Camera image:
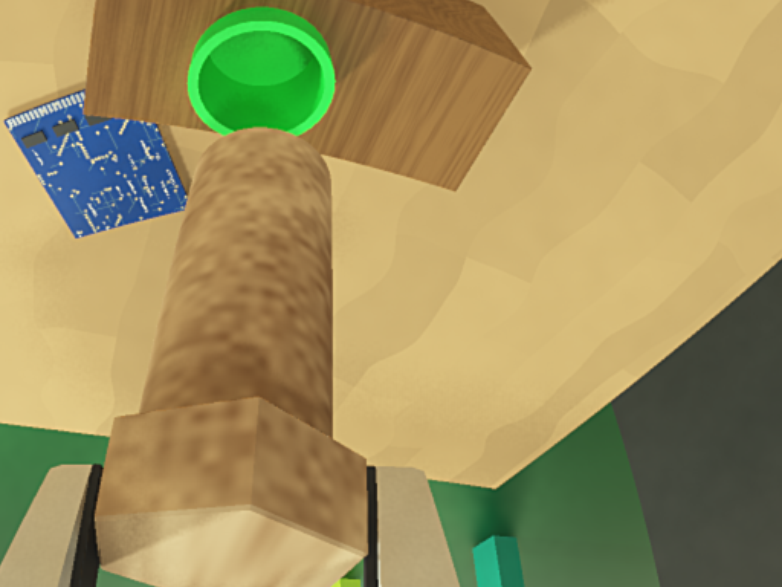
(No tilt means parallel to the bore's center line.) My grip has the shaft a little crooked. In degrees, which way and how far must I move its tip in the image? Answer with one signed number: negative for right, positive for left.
4°
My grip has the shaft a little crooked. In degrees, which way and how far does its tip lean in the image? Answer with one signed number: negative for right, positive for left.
-4°
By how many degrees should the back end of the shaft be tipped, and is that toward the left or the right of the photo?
4°, toward the right.
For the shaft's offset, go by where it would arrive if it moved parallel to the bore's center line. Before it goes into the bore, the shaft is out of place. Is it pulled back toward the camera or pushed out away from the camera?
Pushed out
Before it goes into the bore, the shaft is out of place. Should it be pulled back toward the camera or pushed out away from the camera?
Pulled back
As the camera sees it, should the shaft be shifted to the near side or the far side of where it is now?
the near side
